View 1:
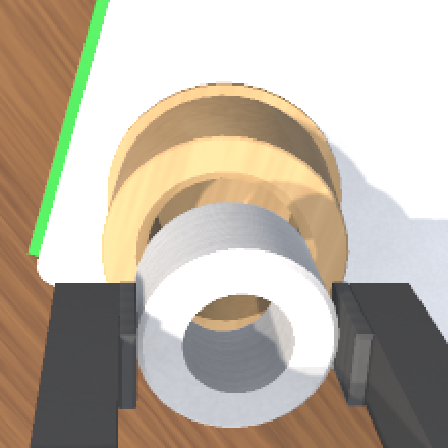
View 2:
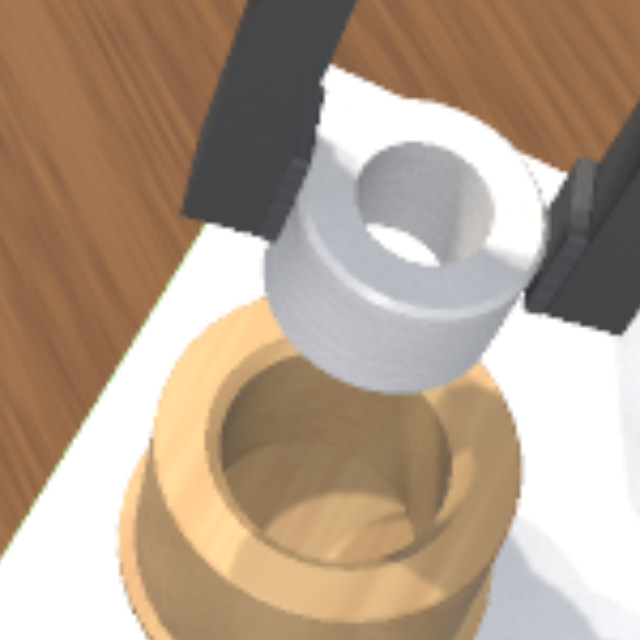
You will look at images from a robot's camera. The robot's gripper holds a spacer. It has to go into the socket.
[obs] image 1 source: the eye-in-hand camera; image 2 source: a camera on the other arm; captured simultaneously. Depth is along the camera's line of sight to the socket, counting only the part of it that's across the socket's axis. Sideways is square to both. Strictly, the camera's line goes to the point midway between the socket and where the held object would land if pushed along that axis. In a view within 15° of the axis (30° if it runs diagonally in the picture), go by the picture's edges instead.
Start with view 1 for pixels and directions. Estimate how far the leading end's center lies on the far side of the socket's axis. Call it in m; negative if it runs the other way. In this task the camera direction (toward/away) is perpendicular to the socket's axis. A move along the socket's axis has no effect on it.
-0.0067

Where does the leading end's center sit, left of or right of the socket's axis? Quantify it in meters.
Right, 0.0001 m

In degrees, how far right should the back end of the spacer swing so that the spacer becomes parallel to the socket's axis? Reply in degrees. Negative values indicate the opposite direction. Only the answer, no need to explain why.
-5

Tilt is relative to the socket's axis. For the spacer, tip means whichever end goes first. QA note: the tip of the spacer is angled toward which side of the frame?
Left
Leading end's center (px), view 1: [225, 286]
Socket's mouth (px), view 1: [224, 256]
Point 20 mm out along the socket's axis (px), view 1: [225, 310]
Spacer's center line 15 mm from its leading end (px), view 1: [237, 338]
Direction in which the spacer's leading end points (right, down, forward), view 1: [-0.09, -0.41, 0.91]
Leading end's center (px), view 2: [381, 284]
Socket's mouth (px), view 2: [337, 447]
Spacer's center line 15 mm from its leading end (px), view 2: [420, 211]
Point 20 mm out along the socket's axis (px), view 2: [366, 363]
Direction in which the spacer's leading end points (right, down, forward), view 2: [-0.11, 0.50, 0.86]
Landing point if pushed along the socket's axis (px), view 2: [344, 396]
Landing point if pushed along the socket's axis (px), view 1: [224, 219]
